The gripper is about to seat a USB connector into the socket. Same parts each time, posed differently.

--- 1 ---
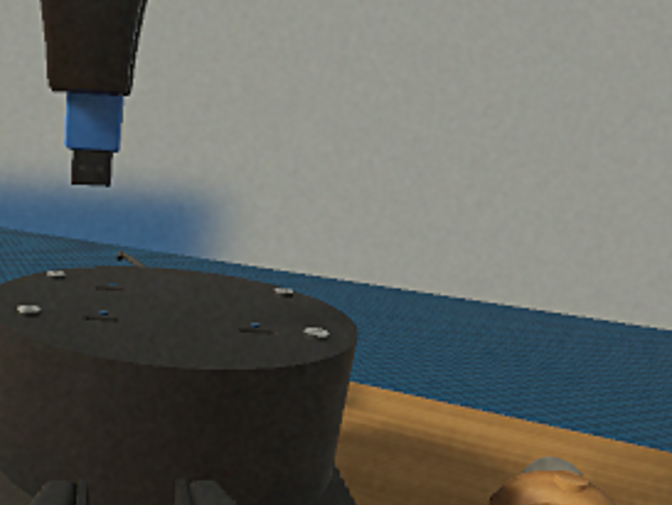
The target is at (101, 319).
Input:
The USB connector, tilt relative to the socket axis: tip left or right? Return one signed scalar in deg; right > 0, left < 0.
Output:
0

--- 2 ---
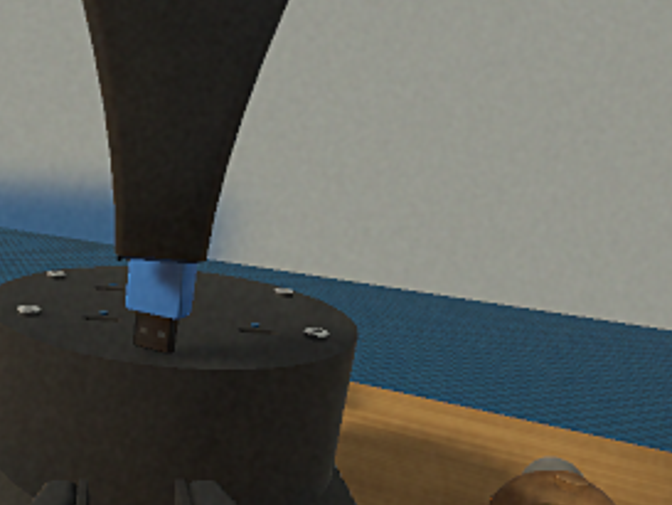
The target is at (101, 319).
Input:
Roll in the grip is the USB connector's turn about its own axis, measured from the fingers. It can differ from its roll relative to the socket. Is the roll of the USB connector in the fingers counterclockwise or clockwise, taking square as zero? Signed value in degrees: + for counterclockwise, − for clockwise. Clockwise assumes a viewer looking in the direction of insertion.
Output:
-25
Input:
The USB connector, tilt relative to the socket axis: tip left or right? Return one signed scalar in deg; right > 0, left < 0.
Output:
-2

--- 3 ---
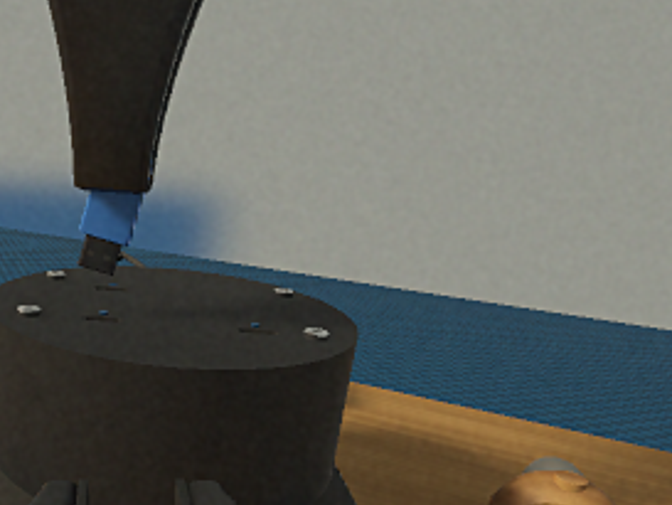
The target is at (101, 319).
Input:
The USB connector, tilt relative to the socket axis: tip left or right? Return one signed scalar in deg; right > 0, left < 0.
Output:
-13

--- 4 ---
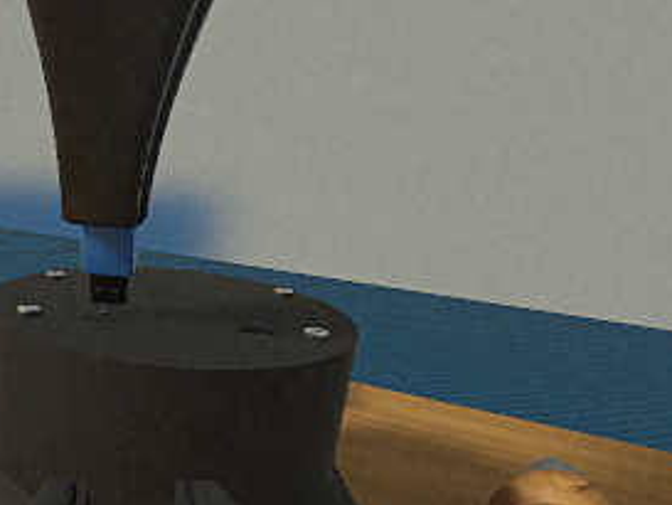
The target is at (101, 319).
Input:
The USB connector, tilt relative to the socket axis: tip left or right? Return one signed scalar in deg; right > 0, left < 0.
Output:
2

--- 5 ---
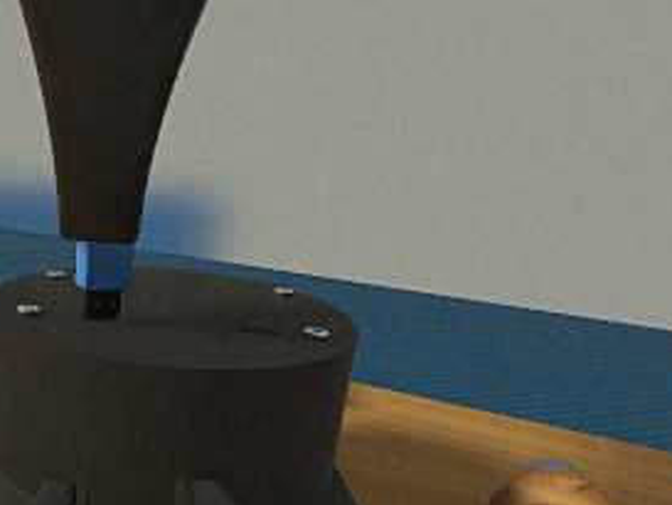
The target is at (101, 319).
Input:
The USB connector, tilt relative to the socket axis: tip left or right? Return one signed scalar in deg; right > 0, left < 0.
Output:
0

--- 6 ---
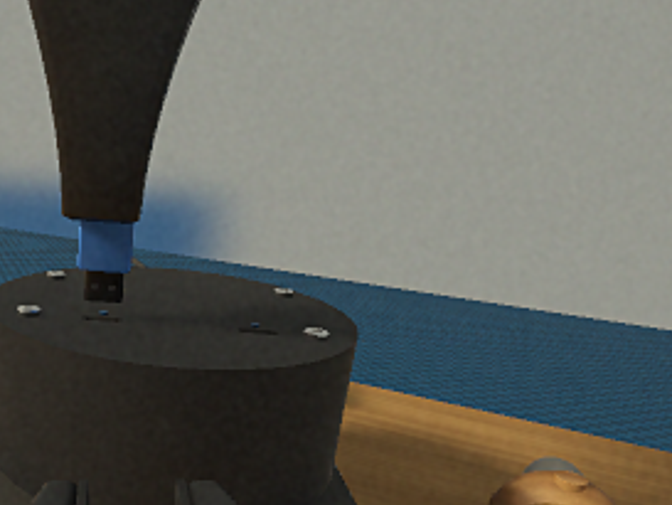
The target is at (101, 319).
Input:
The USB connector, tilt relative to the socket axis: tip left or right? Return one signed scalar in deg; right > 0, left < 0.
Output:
0

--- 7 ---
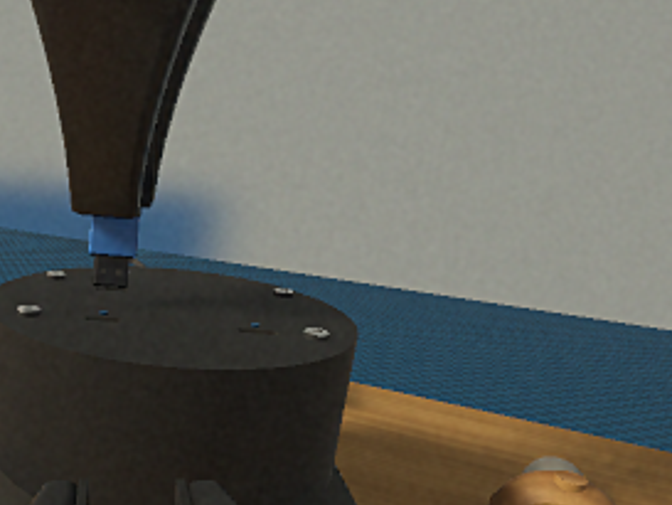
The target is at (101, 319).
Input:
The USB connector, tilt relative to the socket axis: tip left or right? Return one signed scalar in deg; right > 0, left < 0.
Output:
-2

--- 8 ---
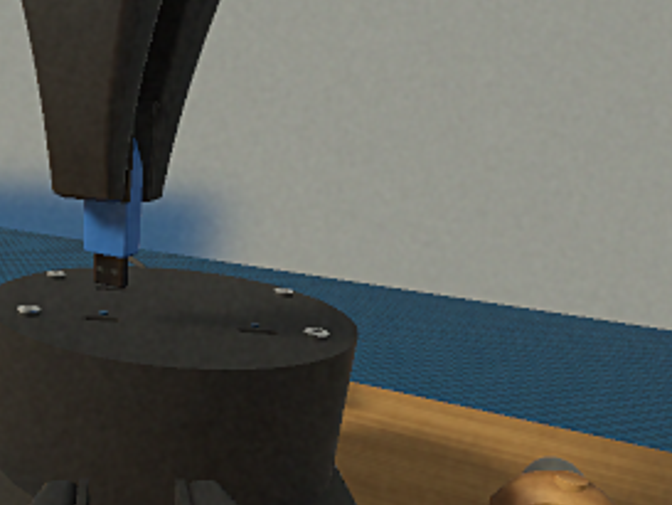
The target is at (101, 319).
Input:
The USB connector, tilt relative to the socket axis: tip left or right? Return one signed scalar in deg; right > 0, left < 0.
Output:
2
